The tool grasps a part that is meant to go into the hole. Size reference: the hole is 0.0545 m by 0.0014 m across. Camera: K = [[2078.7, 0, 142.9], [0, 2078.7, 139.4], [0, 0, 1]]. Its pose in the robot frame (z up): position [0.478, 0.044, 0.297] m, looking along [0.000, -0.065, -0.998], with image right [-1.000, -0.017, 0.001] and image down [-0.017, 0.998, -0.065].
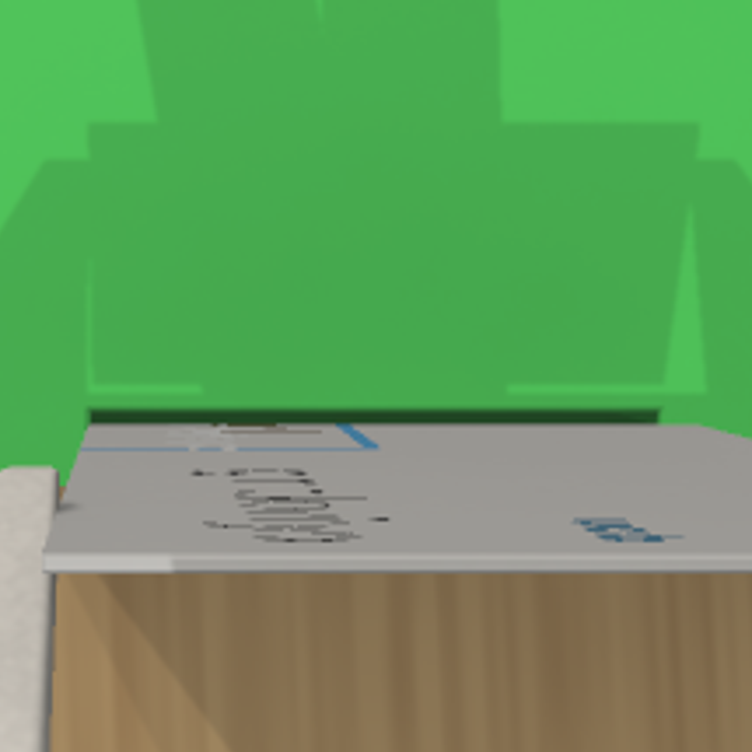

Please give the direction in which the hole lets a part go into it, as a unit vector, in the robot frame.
[0.00, 0.00, -1.00]
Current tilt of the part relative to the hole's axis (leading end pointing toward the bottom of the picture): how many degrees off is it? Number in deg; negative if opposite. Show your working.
Leading end at (393, 430)
50 mm back along its center line: (486, 487)
If it were straight, that would be at (487, 487)
The difference has a component of 0.2 px toward the top of the picture
At about 15.63 px/mm, that's 0.2 / 15.63 = 0.0 mm
Its rear end leans asin(0.0 / 50) = 0° that way
Final answer: 0
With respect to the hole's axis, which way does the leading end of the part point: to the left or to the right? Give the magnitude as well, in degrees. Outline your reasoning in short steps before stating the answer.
Leading end at (393, 430)
50 mm back along its center line: (486, 487)
If it were straight, that would be at (487, 487)
The difference has a component of 0.6 px to the left
At about 15.49 px/mm, that's 0.6 / 15.49 = 0.0 mm
Its rear end leans asin(0.0 / 50) = 0° that way
Final answer: 0 deg
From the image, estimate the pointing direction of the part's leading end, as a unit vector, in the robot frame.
[0.00, 0.00, -1.00]
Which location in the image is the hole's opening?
(375, 418)
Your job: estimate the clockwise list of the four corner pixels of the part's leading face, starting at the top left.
(104, 425), (682, 425), (682, 435), (104, 435)
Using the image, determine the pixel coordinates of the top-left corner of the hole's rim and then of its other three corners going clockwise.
(100, 411), (650, 411), (650, 426), (100, 426)
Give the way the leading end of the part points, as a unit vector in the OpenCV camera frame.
[0.00, 0.07, 1.00]
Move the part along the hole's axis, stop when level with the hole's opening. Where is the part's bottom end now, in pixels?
(375, 418)
